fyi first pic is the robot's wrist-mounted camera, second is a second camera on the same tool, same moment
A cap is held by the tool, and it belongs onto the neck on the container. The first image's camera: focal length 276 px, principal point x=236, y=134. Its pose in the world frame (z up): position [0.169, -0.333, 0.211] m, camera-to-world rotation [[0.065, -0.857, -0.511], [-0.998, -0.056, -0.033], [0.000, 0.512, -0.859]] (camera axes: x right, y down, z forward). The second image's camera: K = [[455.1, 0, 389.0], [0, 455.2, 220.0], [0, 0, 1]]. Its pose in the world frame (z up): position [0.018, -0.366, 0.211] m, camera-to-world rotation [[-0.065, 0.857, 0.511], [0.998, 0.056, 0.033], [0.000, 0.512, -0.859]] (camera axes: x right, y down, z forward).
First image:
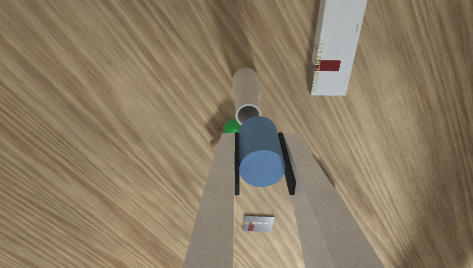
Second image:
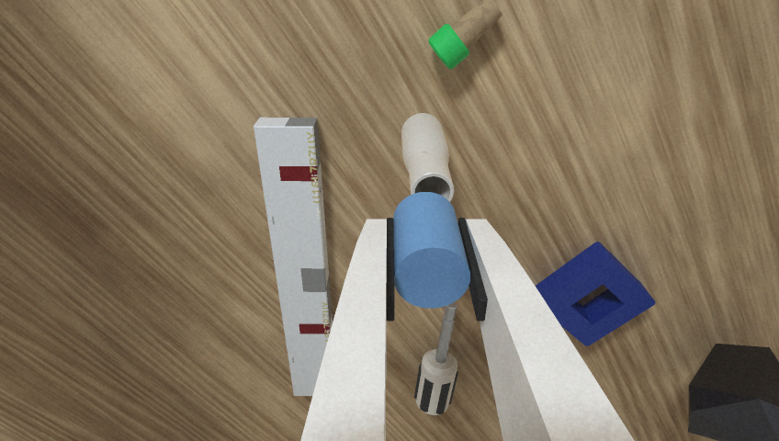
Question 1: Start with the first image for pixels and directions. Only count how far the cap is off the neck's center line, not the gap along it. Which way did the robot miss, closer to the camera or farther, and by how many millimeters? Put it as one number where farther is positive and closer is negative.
+0.9 mm

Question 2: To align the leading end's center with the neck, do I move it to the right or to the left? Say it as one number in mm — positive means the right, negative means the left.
-4.2
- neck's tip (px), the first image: x=248, y=115
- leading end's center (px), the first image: x=257, y=132
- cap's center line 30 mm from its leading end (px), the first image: x=262, y=166
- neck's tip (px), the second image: x=432, y=192
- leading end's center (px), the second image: x=424, y=219
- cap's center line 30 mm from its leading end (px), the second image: x=431, y=275
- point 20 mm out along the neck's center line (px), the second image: x=437, y=220
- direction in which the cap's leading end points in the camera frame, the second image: [0.00, -0.51, 0.86]
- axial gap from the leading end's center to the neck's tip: 19.7 mm
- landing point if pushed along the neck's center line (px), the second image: x=420, y=191
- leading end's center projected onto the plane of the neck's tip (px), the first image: x=255, y=116
